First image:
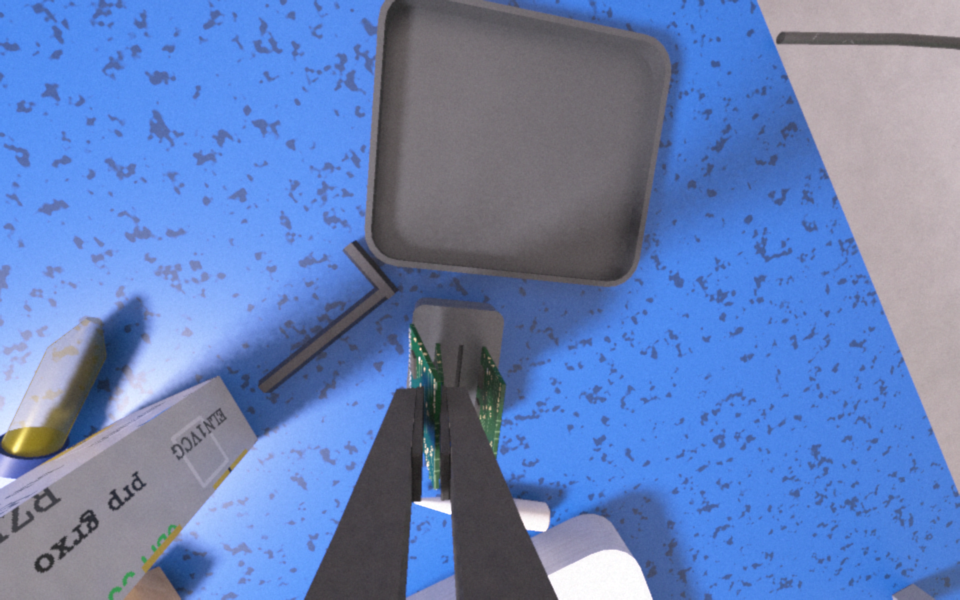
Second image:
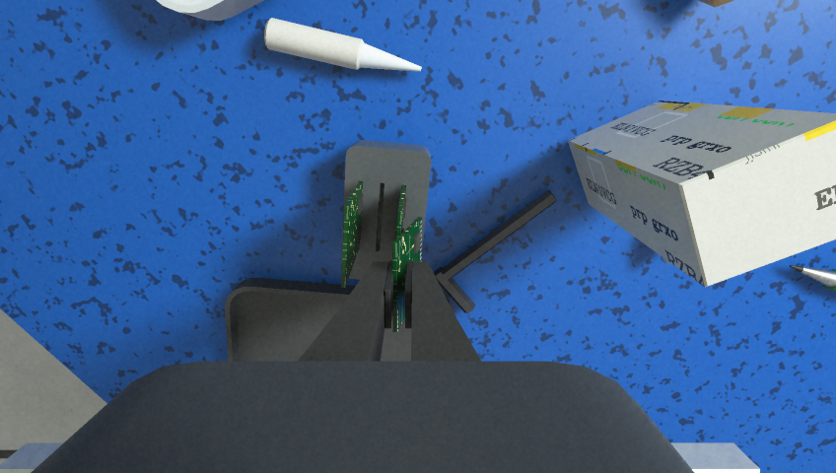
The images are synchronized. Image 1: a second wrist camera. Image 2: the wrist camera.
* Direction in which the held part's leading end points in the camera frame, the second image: [0.19, -0.24, 0.95]

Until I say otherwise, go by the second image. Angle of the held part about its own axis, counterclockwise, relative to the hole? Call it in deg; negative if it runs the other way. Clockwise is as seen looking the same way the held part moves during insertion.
5

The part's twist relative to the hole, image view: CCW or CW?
CCW
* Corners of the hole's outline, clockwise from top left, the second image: [380, 182], [384, 183], [379, 251], [375, 251]

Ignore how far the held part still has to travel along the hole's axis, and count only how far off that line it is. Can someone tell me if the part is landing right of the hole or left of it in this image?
It's landing right of it.

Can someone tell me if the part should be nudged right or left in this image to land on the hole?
It should be nudged left.
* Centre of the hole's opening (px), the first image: [457, 382]
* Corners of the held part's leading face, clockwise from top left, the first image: [409, 323], [413, 323], [413, 402], [409, 402]
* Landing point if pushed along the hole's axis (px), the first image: [412, 355]
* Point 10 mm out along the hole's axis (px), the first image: [459, 392]
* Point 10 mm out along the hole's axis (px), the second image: [377, 224]
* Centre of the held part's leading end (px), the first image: [411, 363]
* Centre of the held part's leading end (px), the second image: [419, 252]

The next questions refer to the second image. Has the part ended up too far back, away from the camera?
Yes

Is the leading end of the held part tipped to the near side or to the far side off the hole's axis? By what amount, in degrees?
4 degrees to the far side

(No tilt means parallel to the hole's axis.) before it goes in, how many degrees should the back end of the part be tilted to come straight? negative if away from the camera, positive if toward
-4°
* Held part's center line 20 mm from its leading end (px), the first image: [420, 388]

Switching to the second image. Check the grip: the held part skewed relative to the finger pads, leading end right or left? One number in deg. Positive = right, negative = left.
11
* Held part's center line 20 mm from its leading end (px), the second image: [410, 265]

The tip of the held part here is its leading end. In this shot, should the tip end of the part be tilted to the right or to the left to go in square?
It should be tilted to the left.

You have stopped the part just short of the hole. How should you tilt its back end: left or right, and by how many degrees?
Right, 11°
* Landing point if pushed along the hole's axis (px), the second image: [419, 243]
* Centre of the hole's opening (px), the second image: [379, 218]

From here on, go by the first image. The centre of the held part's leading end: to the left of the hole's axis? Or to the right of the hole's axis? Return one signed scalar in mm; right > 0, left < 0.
-17.4

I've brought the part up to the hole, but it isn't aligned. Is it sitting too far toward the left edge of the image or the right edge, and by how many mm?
The left edge, 17.4 mm
